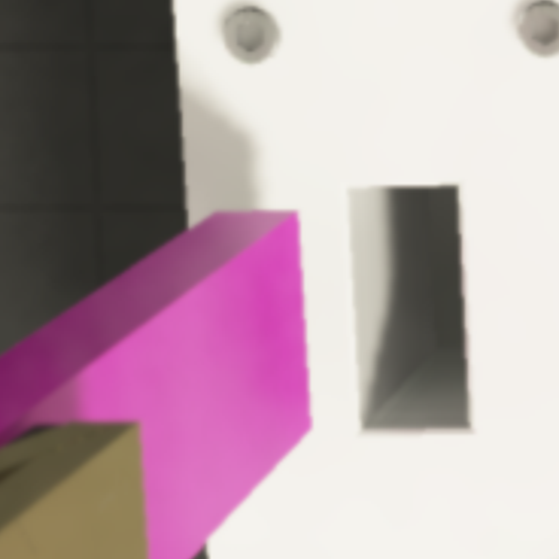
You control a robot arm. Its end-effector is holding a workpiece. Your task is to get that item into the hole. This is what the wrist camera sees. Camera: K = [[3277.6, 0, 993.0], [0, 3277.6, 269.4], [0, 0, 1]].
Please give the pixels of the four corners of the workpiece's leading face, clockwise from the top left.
(215, 211), (299, 209), (312, 429), (230, 430)

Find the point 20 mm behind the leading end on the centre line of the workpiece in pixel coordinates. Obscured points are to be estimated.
(192, 382)

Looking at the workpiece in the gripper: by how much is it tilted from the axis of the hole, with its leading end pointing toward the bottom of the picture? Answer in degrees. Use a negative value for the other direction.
-1

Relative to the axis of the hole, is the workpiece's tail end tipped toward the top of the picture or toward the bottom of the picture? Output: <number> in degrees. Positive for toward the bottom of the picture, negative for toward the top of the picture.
+1

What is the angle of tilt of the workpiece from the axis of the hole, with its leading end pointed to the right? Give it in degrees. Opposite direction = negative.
+1

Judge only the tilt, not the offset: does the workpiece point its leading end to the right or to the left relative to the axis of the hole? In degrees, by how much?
1 degree right

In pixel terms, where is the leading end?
(264, 320)

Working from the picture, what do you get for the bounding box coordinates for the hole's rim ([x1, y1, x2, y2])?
[345, 184, 469, 431]

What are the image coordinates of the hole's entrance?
(408, 308)

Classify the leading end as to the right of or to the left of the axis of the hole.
left

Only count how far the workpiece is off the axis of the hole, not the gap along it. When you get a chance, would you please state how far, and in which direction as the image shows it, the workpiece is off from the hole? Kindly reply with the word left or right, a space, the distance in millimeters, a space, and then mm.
left 9 mm

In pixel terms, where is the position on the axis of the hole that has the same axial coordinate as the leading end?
(390, 325)

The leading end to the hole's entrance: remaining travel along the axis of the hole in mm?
Can't tell exactly from nearly end-on: roughly 0 to 17 mm. A look from the side would help.

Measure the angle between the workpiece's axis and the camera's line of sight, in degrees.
18

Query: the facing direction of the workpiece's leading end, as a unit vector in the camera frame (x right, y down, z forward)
[0.01, -0.18, 0.98]

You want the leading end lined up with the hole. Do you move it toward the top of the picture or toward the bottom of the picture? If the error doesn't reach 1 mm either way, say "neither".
neither
